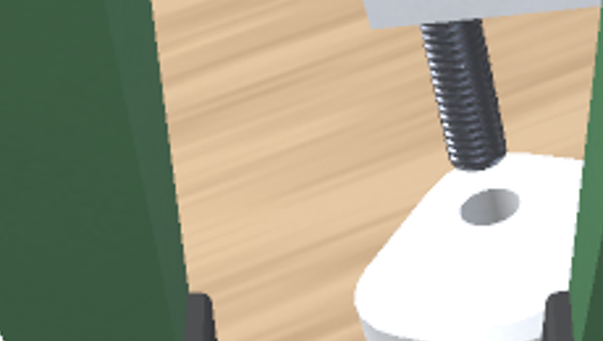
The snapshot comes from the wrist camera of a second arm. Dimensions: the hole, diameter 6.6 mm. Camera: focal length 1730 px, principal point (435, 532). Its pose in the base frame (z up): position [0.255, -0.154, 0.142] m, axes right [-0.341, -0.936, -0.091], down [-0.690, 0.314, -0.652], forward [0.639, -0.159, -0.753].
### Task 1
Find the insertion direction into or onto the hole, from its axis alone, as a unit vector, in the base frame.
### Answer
[-0.11, -0.10, -0.99]
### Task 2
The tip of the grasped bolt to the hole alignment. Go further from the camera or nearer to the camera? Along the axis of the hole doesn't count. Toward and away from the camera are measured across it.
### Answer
Further
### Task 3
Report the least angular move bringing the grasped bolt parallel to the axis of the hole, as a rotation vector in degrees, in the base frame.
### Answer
[-1, 0, 0]
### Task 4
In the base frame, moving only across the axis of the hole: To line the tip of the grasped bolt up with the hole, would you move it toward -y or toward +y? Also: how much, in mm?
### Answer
-y, 1.5 mm
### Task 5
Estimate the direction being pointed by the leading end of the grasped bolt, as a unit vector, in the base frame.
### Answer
[-0.10, -0.07, -0.99]
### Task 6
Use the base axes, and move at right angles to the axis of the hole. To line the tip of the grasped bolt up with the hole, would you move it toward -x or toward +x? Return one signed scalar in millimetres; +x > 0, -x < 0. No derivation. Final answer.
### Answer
+6.8
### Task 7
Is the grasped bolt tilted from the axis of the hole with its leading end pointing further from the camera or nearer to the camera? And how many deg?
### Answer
0°
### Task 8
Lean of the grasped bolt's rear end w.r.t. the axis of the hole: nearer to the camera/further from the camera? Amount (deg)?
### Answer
0°
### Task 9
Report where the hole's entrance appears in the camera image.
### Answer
(489, 206)
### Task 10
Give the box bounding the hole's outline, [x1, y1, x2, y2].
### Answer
[459, 188, 520, 225]
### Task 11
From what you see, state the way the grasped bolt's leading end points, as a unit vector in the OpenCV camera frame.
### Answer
[0.20, 0.70, 0.69]
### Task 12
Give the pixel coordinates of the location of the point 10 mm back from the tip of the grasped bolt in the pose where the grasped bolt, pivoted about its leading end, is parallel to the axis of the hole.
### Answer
(457, 68)
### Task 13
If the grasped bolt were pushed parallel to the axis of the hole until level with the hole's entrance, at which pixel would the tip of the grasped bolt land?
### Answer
(499, 243)
